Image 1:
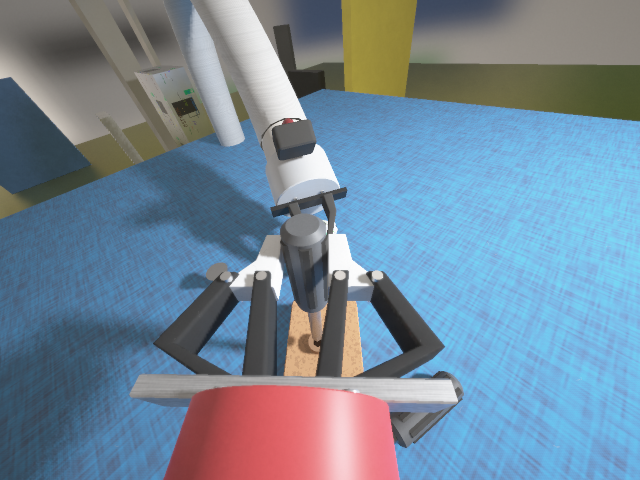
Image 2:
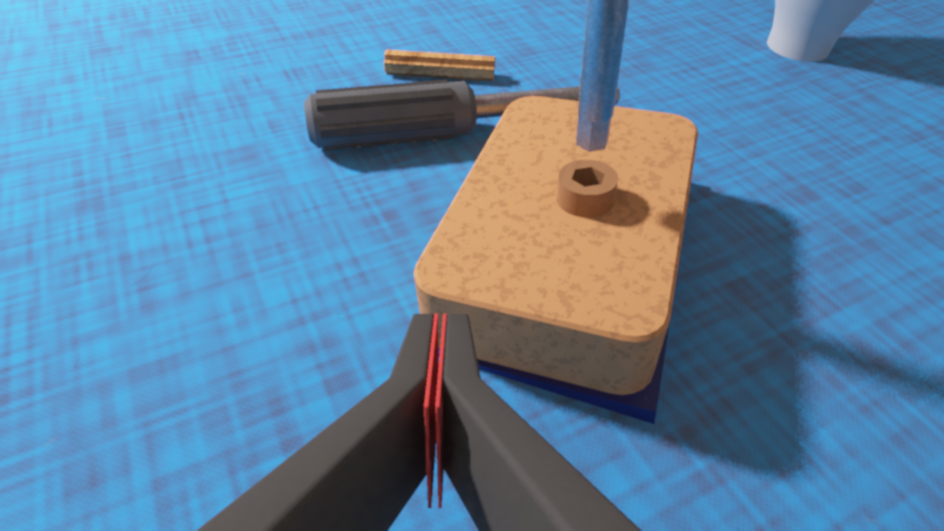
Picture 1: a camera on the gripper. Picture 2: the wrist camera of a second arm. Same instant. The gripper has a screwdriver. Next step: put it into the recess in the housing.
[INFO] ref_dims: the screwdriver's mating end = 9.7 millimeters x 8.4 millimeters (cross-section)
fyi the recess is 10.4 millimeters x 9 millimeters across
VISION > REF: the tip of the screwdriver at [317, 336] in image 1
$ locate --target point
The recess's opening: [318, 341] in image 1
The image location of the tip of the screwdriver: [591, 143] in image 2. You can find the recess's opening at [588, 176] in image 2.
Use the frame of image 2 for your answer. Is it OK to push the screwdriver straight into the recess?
Yes. It's lined up and straight, so push it straight in.
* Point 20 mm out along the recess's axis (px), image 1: [316, 332]
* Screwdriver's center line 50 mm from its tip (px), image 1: [313, 309]
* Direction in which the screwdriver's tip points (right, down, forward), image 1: [0.04, 0.69, 0.72]
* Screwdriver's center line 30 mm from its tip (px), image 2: [603, 41]
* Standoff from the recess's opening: 11.6 mm
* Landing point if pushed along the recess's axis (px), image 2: [587, 177]
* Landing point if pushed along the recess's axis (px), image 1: [318, 341]
